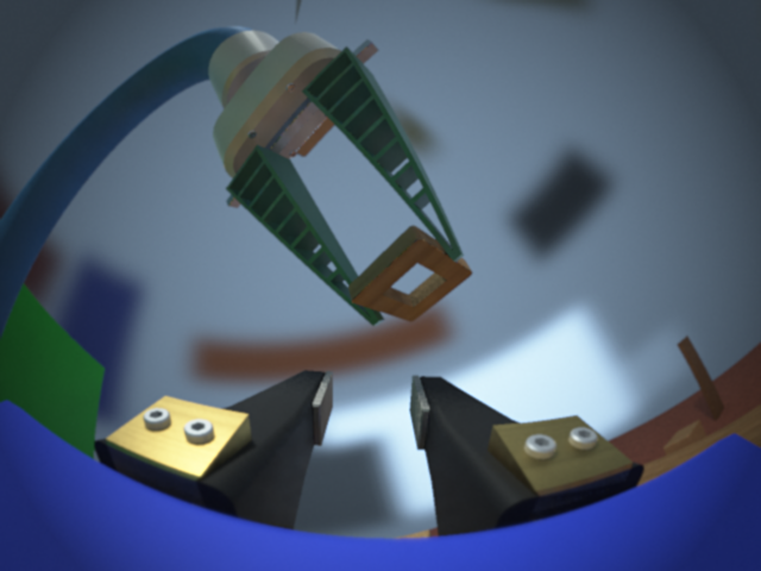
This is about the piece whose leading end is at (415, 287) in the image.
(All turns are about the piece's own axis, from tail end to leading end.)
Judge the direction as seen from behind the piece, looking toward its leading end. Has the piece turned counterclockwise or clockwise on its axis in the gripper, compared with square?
Clockwise
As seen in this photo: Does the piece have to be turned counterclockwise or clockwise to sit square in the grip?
Clockwise
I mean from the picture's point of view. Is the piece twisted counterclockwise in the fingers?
Yes
